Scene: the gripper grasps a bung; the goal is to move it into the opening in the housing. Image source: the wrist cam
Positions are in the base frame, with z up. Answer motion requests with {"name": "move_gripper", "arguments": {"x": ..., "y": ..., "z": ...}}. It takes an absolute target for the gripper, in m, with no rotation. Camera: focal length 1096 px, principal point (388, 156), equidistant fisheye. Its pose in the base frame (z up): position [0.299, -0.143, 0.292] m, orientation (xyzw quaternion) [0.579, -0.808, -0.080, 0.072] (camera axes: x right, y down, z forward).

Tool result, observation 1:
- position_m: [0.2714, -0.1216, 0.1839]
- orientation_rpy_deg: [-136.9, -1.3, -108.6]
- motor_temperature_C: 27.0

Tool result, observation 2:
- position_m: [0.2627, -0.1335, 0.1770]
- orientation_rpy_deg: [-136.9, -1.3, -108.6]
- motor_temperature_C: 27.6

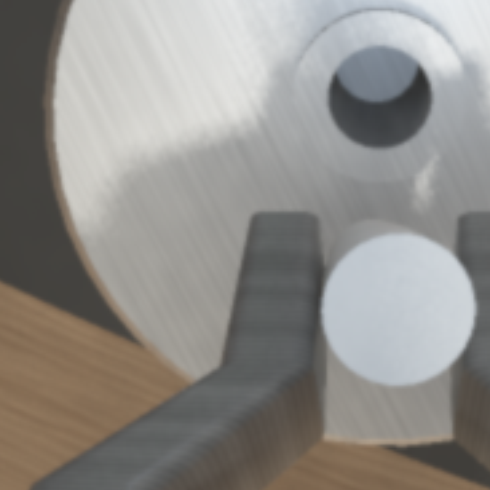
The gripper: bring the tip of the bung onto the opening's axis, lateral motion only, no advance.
{"name": "move_gripper", "arguments": {"x": 0.2812, "y": -0.1409, "z": 0.1770}}
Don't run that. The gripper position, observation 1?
[0.2714, -0.1216, 0.1839]
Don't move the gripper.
{"name": "move_gripper", "arguments": {"x": 0.2627, "y": -0.1335, "z": 0.1770}}
